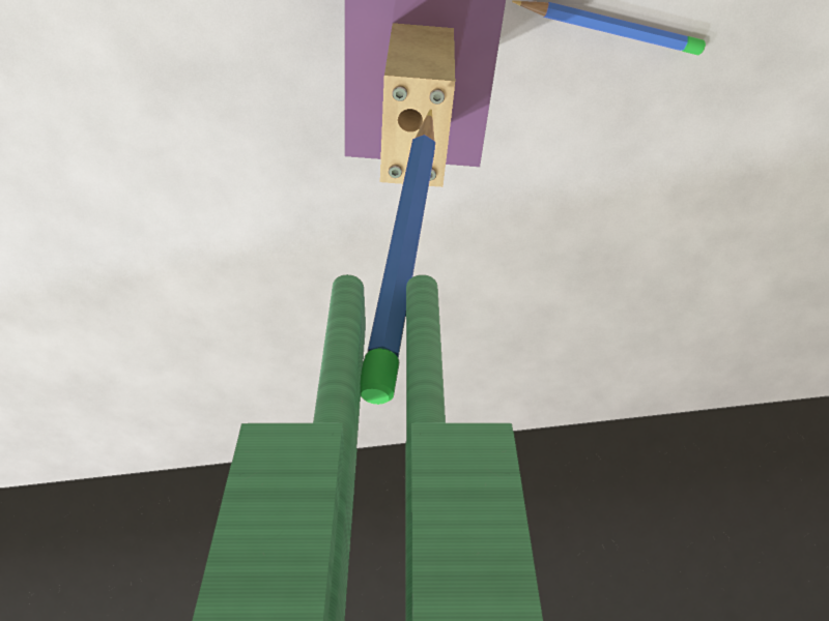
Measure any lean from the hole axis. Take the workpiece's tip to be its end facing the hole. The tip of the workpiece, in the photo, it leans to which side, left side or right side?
right

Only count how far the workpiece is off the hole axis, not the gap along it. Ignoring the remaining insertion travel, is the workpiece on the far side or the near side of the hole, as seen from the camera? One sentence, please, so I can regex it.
It is on the near side.

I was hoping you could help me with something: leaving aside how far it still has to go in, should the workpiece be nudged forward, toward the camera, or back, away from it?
back

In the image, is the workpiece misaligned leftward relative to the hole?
No

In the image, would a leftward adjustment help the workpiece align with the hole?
Yes

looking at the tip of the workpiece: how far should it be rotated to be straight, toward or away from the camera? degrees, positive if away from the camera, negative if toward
+8°
